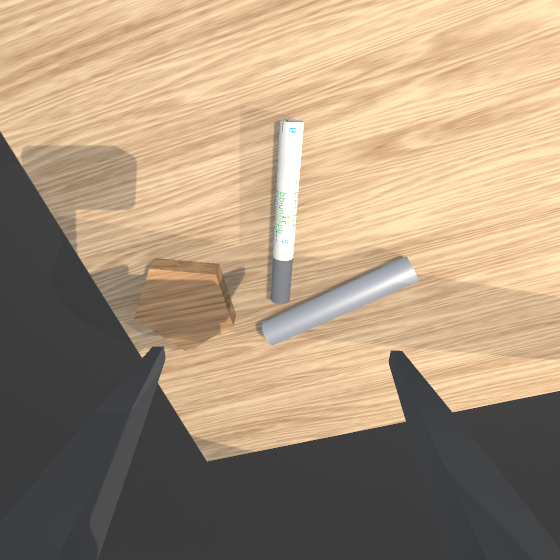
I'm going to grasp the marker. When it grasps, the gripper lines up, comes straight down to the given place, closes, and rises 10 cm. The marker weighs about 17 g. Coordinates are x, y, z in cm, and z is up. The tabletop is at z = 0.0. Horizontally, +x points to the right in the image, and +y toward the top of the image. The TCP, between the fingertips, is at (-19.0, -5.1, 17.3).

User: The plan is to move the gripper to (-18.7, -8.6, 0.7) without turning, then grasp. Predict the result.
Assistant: It's held firmly, and lifts cleanly.

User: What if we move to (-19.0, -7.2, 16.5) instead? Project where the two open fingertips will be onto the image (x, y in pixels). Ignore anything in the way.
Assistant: (177, 378) and (377, 382)

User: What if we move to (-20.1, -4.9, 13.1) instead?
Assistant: (164, 287) and (344, 290)

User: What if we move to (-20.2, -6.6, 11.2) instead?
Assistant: (177, 298) and (335, 301)

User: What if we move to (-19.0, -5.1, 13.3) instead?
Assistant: (187, 295) and (368, 298)

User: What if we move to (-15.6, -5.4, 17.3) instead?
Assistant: (256, 358) and (479, 362)

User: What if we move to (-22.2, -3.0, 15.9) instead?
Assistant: (80, 282) and (302, 285)

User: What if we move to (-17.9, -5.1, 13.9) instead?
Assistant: (209, 302) and (395, 305)
